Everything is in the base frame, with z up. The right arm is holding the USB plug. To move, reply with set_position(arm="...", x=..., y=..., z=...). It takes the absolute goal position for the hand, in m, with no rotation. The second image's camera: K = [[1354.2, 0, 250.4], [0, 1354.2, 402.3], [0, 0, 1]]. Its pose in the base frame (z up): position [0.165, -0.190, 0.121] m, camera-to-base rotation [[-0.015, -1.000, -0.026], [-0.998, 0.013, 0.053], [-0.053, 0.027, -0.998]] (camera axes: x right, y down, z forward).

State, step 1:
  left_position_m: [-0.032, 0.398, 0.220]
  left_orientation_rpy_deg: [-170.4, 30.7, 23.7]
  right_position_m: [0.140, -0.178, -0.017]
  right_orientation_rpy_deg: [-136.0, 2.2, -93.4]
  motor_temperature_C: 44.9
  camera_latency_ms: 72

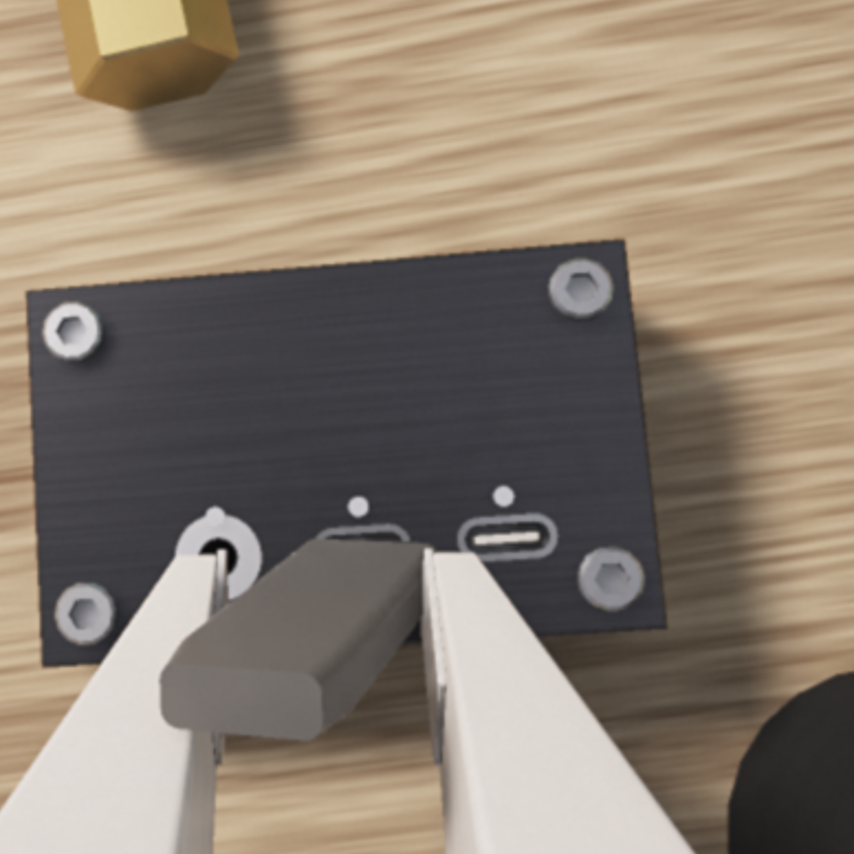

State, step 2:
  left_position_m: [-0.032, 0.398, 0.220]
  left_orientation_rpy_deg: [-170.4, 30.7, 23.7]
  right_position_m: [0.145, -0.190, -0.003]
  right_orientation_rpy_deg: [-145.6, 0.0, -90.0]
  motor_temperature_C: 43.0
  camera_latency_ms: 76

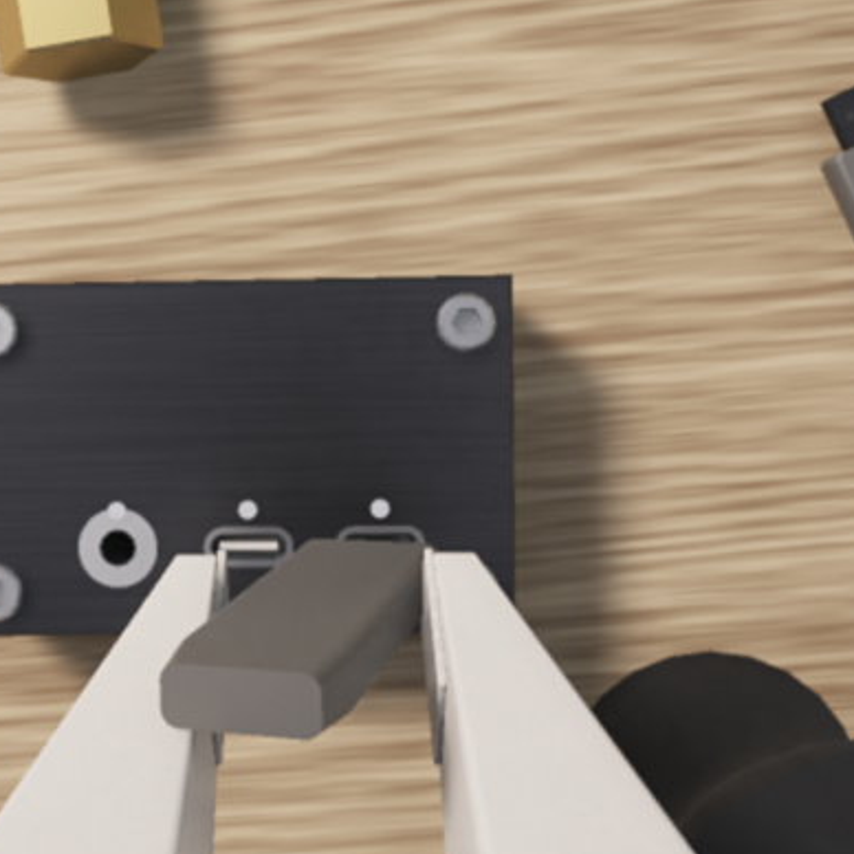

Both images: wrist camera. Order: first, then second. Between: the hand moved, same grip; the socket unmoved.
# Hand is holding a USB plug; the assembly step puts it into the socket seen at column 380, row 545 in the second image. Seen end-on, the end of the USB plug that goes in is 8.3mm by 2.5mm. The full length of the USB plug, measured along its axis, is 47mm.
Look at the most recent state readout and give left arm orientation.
[-170.4, 30.7, 23.7]
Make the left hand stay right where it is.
set_position(arm="left", x=-0.032, y=0.398, z=0.220)
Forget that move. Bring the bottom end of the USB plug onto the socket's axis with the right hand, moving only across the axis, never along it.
set_position(arm="right", x=0.143, y=-0.190, z=-0.003)
